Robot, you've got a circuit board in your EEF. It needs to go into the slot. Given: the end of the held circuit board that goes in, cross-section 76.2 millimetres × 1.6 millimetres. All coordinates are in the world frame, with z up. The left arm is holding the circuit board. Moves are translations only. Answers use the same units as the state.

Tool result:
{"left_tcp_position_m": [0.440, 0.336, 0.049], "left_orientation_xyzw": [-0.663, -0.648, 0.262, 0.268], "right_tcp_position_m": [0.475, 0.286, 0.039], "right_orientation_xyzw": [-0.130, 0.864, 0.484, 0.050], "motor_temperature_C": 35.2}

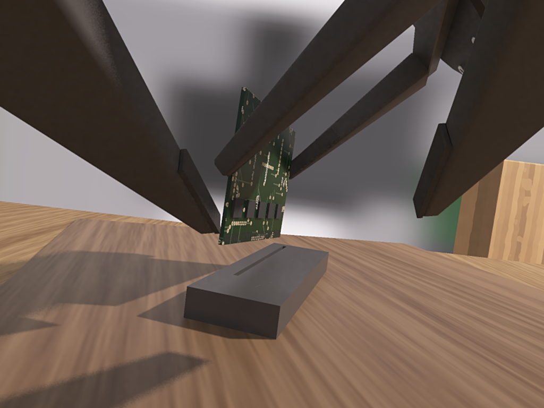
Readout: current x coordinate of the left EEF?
0.440
